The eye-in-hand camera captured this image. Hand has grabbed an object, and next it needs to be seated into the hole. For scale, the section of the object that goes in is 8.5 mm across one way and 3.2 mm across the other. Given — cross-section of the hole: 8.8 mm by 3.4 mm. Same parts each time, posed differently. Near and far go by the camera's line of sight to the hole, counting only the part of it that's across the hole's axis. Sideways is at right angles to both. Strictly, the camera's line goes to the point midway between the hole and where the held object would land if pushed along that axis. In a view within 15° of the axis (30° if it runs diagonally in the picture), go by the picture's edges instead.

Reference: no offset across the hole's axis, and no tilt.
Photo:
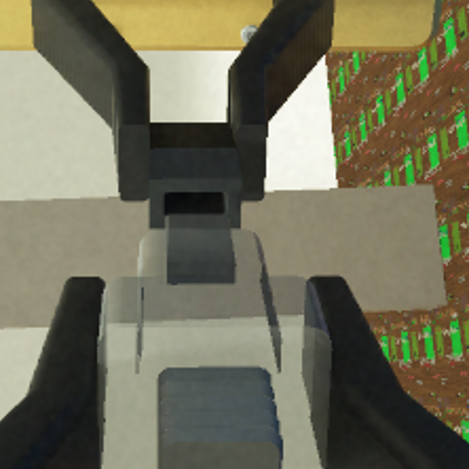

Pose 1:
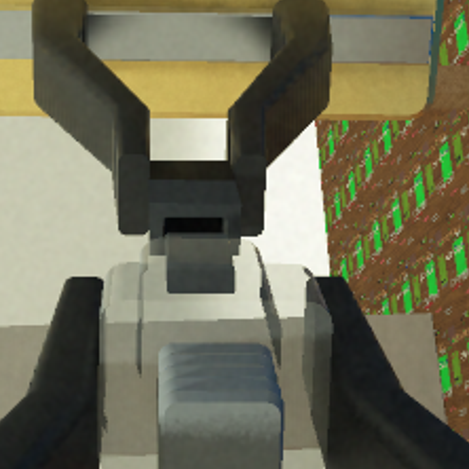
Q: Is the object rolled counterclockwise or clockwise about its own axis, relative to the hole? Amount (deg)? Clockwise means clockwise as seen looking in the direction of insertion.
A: 0°

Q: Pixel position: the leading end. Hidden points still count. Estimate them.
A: x=196, y=243

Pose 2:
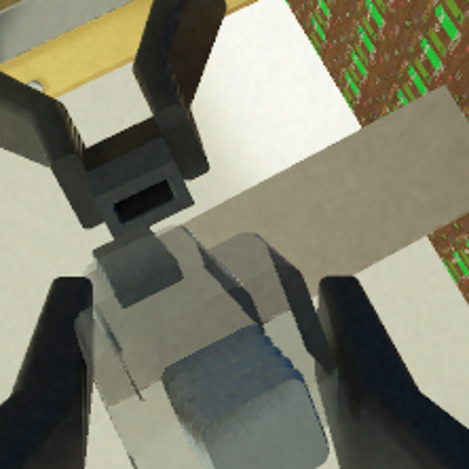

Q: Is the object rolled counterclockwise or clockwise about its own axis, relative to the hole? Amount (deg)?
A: clockwise, 4°

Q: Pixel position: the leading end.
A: x=122, y=246

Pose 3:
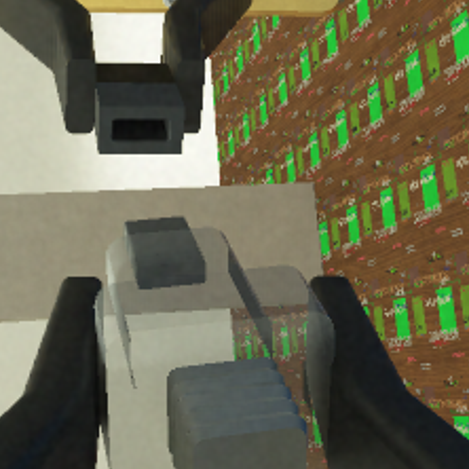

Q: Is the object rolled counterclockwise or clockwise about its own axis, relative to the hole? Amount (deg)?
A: counterclockwise, 4°

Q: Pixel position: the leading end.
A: x=154, y=228

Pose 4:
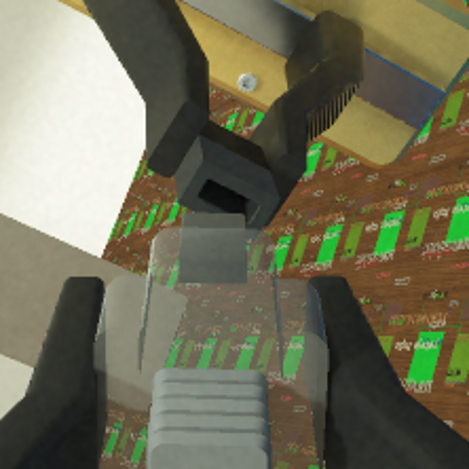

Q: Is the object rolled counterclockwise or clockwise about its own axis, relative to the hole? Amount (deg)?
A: counterclockwise, 29°

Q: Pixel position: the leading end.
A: x=213, y=223

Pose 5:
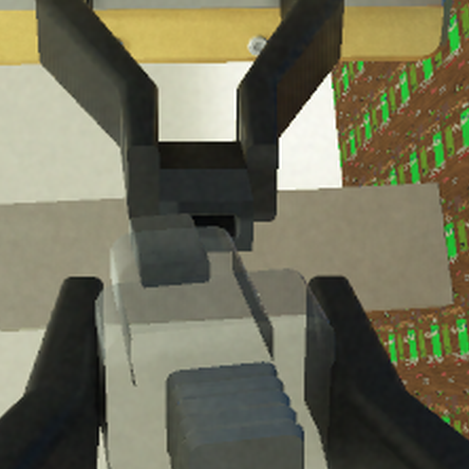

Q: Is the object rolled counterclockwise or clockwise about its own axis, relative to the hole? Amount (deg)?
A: counterclockwise, 1°

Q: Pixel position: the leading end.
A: x=159, y=225

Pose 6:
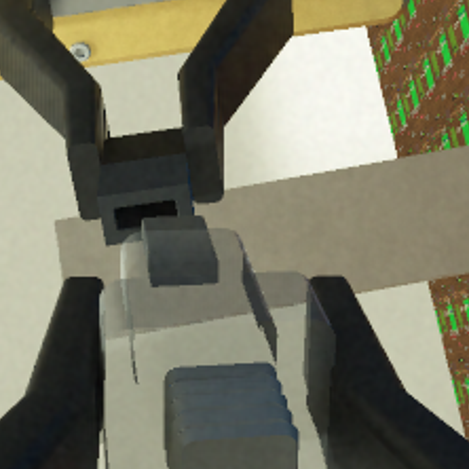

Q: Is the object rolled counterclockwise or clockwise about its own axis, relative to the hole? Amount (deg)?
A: clockwise, 9°

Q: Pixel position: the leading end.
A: x=172, y=226

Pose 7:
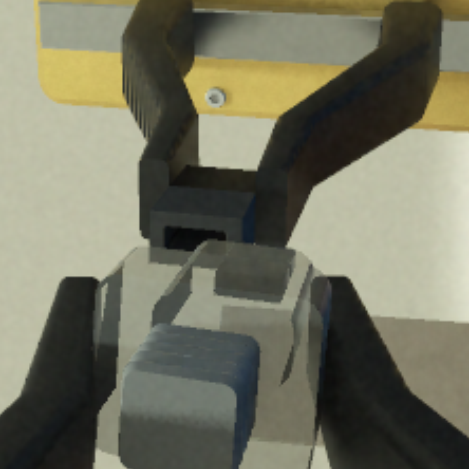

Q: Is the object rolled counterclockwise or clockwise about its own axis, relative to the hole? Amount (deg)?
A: clockwise, 2°

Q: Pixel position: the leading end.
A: x=264, y=255
